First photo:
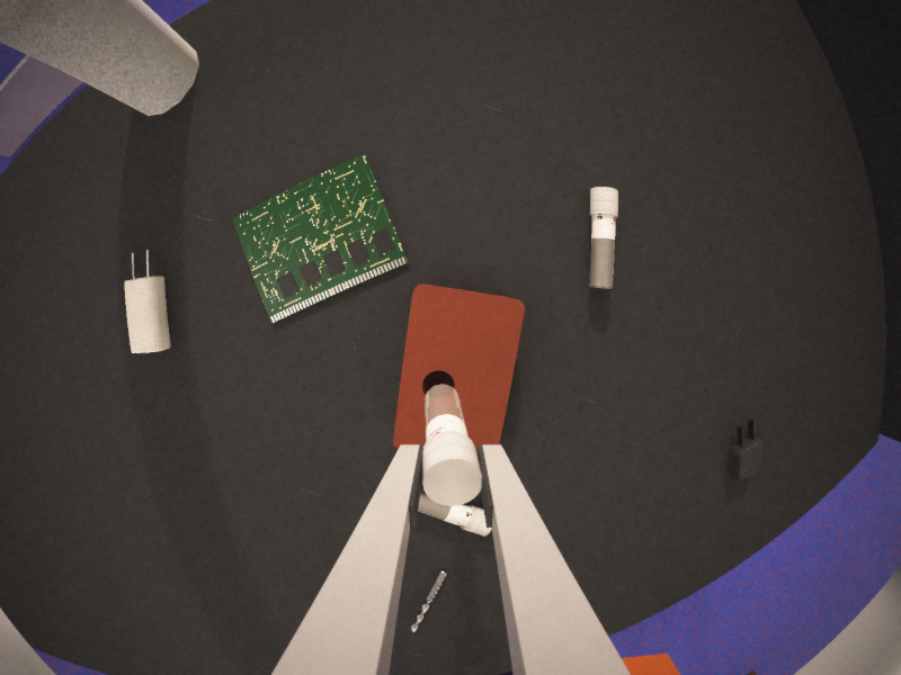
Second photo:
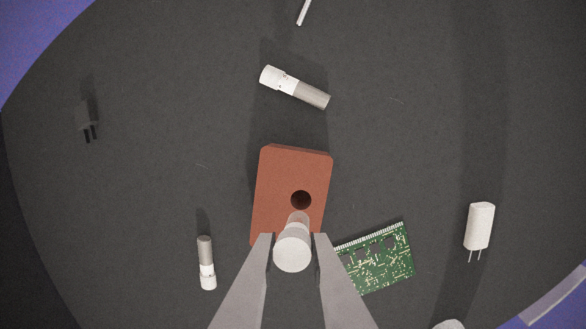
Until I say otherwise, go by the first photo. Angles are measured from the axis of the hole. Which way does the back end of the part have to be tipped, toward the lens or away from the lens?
Toward the lens
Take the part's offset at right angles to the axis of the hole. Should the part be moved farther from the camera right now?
Yes
